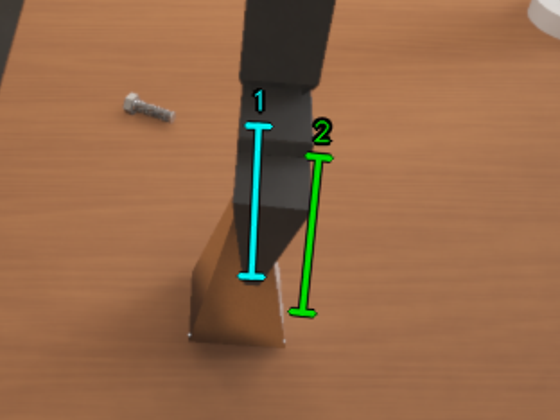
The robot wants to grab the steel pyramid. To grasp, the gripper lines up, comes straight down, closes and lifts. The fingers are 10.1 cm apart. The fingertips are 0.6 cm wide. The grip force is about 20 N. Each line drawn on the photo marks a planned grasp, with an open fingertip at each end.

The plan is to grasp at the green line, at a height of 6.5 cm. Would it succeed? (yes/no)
no
